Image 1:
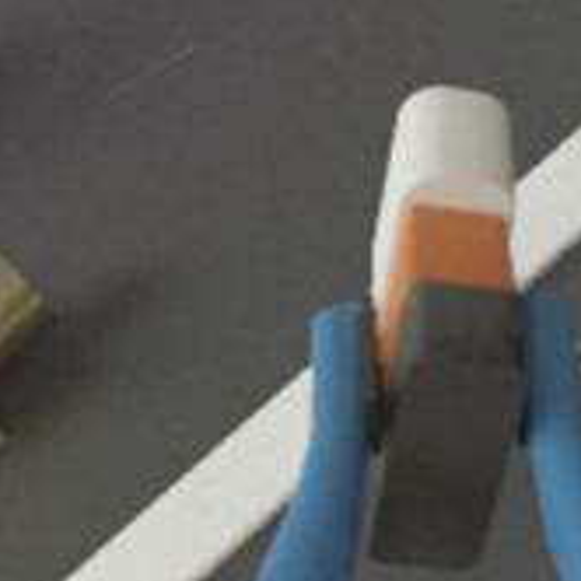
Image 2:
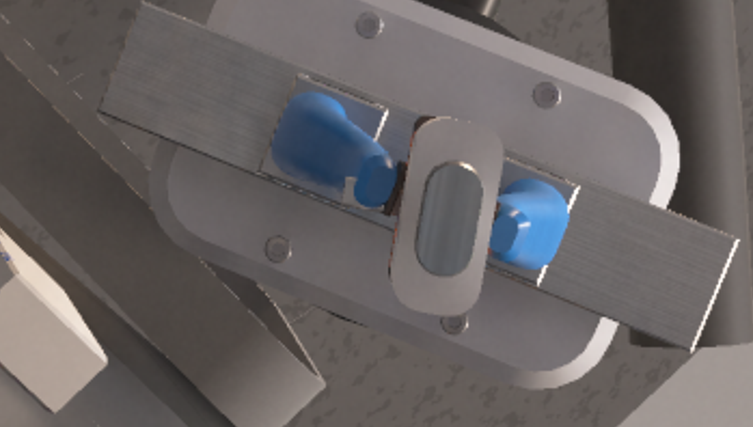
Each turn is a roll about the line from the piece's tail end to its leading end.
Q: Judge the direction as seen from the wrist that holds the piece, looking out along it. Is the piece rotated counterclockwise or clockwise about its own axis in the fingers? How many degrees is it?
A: 12° clockwise
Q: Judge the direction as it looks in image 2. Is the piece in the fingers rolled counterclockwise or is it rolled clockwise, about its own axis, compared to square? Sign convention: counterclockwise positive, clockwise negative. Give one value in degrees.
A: 12
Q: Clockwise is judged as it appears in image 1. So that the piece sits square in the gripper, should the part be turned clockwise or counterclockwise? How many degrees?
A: 12° counterclockwise
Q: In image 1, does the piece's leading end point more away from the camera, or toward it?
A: Away
